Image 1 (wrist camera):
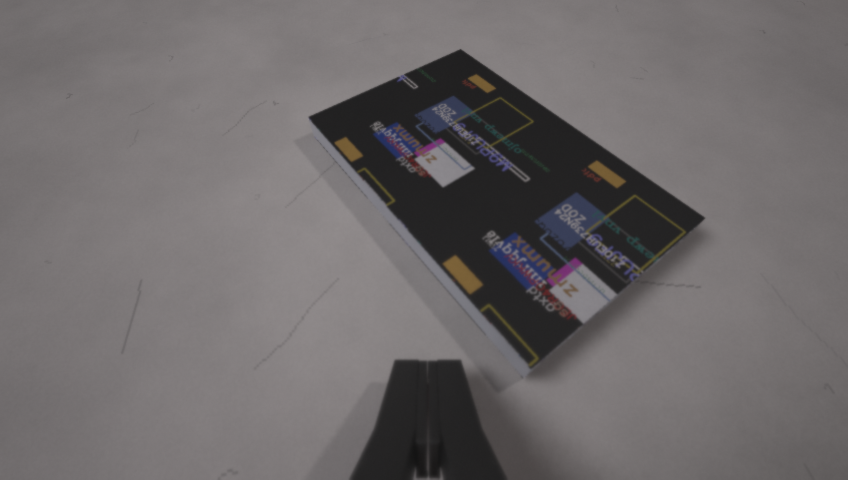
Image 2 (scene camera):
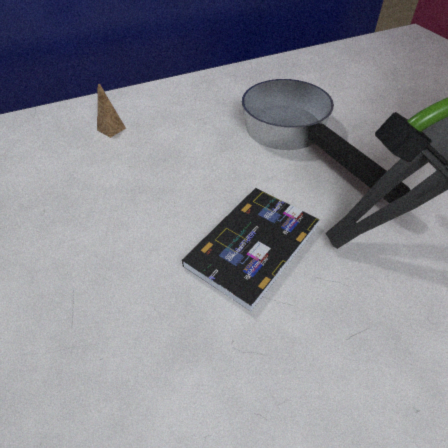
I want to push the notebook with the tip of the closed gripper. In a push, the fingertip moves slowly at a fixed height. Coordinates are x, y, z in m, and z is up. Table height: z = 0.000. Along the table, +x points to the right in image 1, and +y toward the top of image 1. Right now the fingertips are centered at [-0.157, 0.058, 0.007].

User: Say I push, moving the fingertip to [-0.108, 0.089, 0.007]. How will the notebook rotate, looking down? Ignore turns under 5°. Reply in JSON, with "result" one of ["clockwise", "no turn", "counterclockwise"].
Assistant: {"result": "counterclockwise"}

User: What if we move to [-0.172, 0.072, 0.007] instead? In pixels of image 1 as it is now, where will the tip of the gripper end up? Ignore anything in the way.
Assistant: [378, 325]
